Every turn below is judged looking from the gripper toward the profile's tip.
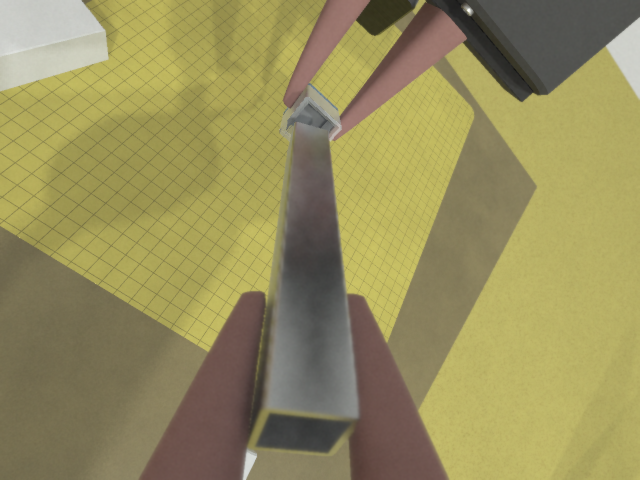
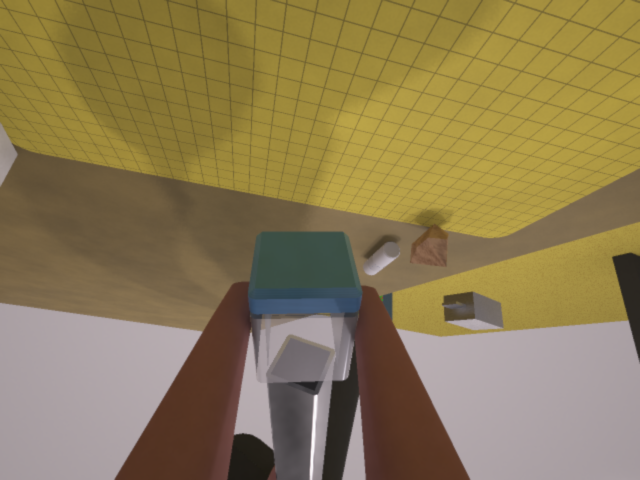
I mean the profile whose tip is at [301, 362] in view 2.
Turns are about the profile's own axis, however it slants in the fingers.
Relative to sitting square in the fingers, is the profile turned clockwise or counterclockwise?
Clockwise
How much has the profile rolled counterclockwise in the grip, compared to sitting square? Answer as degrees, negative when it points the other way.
-13
